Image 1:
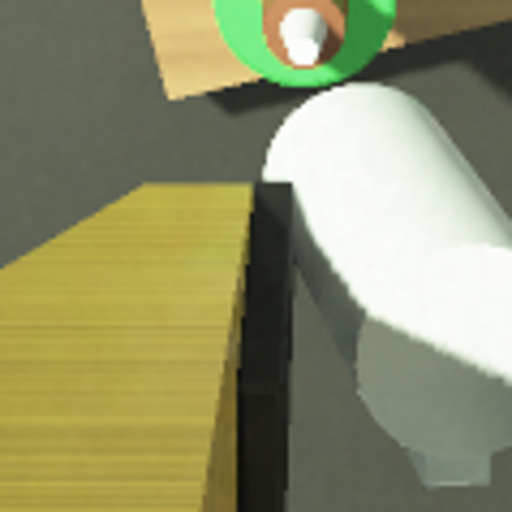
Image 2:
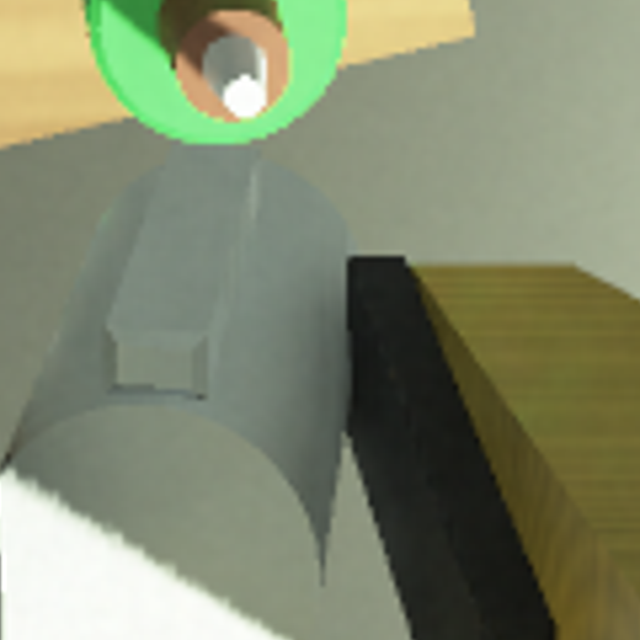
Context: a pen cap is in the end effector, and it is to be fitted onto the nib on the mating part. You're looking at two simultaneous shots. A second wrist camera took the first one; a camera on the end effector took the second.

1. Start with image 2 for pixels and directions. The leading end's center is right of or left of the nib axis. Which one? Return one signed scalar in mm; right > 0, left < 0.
-4

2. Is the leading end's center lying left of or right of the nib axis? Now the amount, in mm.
left, 4 mm

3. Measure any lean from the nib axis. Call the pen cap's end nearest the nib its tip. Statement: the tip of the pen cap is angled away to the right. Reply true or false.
true

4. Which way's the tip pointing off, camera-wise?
Away from the camera.

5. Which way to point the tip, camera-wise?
Toward the camera.

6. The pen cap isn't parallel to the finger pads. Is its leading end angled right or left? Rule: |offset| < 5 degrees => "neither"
right
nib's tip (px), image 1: (303, 51)
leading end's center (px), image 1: (357, 174)
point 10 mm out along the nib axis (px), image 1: (302, 91)
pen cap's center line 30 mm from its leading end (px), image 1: (464, 348)
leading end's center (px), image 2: (225, 283)
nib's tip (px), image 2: (244, 97)
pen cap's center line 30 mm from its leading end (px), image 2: (149, 560)
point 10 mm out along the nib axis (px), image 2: (264, 154)
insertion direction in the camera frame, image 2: [0.00, -0.17, 0.99]
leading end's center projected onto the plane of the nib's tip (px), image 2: (173, 98)
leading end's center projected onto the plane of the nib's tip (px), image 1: (353, 51)
